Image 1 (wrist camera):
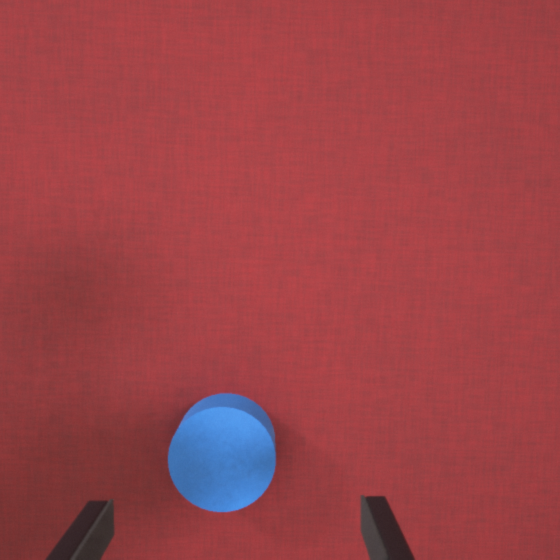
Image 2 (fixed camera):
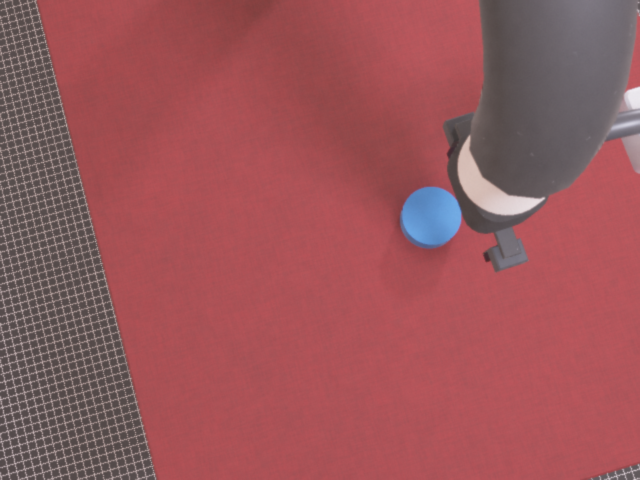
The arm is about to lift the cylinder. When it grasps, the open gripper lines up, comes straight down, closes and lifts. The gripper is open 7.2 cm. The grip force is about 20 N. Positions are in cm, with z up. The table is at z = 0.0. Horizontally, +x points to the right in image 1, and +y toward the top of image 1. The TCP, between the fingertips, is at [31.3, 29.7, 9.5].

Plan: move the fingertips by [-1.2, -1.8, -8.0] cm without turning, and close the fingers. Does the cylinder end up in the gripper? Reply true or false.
true
